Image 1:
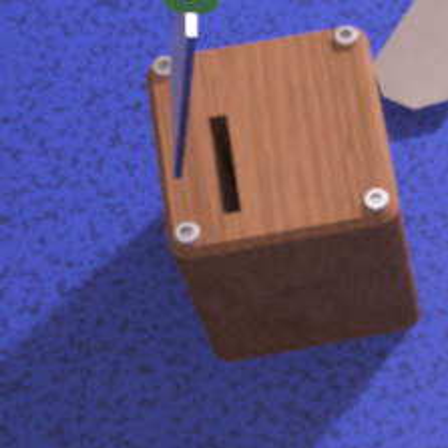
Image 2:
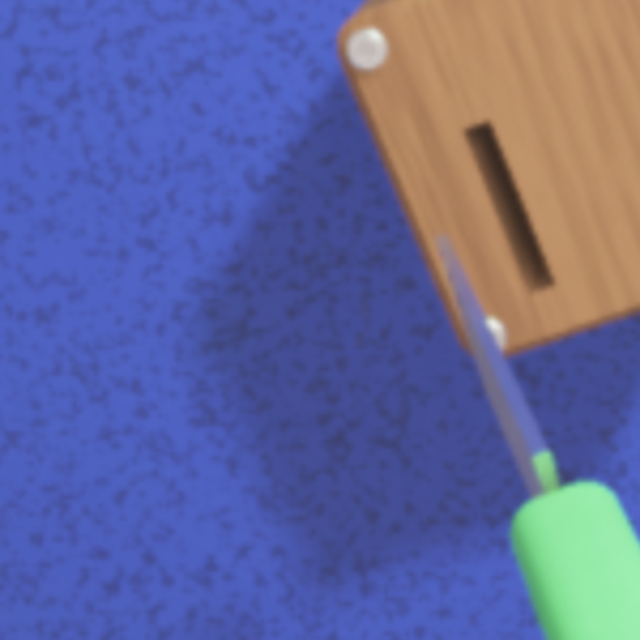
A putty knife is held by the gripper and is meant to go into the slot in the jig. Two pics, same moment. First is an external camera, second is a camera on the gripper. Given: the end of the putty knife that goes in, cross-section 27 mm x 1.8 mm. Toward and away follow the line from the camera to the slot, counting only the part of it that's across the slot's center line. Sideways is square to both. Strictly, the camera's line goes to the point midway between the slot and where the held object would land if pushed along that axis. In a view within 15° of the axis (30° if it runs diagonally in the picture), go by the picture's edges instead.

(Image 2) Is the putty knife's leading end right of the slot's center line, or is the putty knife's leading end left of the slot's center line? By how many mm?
Left, 4.3 mm

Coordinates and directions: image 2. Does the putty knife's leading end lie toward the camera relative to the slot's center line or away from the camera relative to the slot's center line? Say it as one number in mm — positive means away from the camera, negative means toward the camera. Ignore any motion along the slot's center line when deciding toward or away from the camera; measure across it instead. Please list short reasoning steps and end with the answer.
Image 2: tip at (457, 293), slot at (510, 208)
Image 1: tip at (174, 142), slot at (224, 163)
Let g be the gap along the axis, d the offset away from image 2's camera, and s the offset to the right in image 2
s ≈ -4.3 mm
In image 2 it looks 14.7 mm out along the axis: 0.29 g + 0.96 d + 0.03 s = 14.7
In image 1 it looks 8.3 mm out along the axis: 0.58 g - 0.57 d - 0.58 s = 8.3
Solving: g = 19.4 mm, d = 9.6 mm
Answer: 9.6

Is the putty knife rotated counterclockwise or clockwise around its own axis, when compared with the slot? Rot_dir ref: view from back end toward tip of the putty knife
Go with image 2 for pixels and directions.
Clockwise

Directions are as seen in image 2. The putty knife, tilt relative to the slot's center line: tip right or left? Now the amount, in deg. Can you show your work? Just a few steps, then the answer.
Tip at (457, 293)
50 mm back along its center line: (526, 447)
If it were straight, that would be at (415, 427)
The difference has a component of 112.9 px right
At about 7.96 px/mm, that's 112.9 / 7.96 = 14.2 mm
Its back end leans asin(14.2 / 50) = 16° that way, so its tip points left
Answer: Left, 16°
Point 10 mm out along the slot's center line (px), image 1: (216, 141)
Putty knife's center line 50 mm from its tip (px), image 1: (183, 38)
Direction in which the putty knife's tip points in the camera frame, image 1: [-0.26, 0.28, 0.92]
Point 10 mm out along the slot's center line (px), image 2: (505, 226)
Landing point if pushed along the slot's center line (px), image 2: (469, 254)
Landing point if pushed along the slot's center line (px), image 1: (191, 186)
